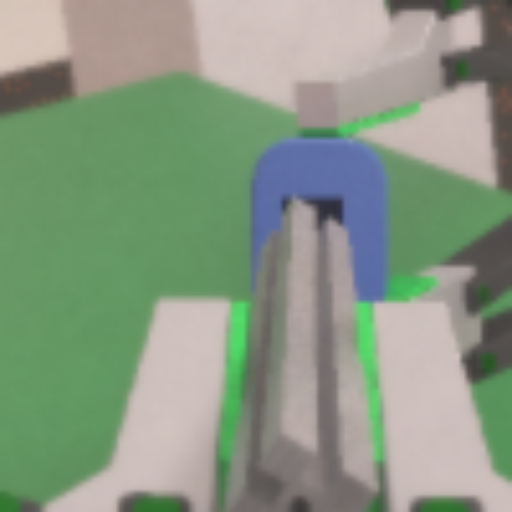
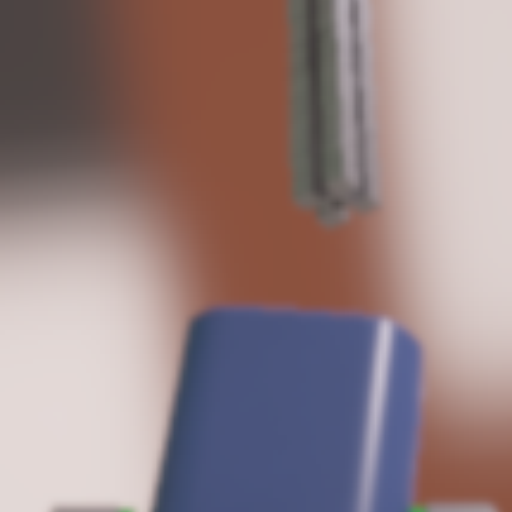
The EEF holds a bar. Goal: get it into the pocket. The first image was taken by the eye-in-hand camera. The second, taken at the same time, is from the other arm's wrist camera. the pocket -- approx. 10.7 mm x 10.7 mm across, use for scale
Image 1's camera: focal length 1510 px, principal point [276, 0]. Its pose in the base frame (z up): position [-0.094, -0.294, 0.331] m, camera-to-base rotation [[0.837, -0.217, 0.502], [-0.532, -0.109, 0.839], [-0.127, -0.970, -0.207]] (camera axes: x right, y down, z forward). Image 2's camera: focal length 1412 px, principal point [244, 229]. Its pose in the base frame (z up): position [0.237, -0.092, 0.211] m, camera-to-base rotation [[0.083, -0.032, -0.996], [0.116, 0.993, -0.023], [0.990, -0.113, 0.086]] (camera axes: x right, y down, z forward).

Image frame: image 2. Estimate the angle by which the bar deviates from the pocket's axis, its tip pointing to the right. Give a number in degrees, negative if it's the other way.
8.5

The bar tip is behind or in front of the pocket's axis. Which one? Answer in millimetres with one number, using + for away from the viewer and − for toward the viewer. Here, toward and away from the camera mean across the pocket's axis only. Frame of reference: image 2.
1.4

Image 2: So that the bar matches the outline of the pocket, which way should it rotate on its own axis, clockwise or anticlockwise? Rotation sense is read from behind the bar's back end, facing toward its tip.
Anticlockwise

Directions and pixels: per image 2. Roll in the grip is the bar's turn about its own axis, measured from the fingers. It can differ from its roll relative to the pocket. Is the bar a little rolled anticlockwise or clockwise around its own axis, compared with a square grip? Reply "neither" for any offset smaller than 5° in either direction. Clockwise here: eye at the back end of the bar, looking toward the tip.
Clockwise

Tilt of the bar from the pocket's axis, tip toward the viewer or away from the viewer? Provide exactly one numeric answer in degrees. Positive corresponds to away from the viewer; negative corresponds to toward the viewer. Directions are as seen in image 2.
-1.3
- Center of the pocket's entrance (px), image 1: [312, 228]
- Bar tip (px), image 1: [303, 239]
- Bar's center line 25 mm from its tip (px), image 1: [303, 278]
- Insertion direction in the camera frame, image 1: [0.02, 0.08, 1.00]
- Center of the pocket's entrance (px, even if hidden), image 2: [313, 354]
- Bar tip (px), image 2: [336, 203]
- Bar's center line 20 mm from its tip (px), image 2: [332, 103]
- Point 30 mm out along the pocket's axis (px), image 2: [337, 184]
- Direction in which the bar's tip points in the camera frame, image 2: [-0.01, 0.83, -0.56]
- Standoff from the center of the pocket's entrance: 27.3 mm
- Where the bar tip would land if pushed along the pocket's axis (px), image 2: [314, 359]
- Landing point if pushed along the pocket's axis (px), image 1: [304, 228]

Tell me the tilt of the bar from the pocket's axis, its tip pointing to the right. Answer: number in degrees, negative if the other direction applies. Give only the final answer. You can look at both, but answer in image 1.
0.0
